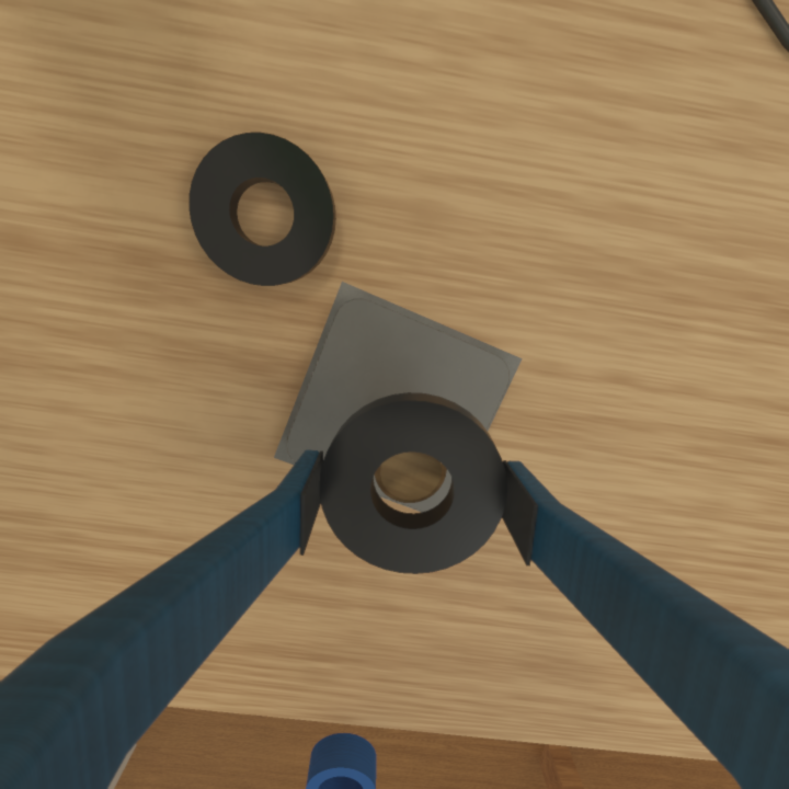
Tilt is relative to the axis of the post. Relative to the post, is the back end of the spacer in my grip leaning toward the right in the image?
No
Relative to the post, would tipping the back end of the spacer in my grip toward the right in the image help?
Yes
